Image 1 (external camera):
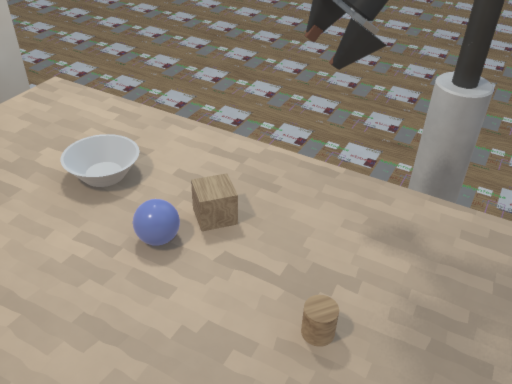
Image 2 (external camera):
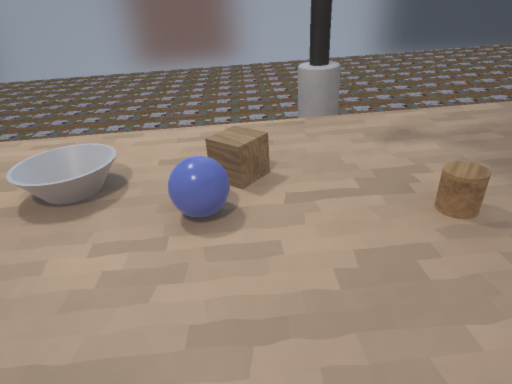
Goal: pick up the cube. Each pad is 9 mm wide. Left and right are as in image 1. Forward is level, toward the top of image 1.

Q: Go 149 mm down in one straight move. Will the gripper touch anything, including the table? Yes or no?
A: No
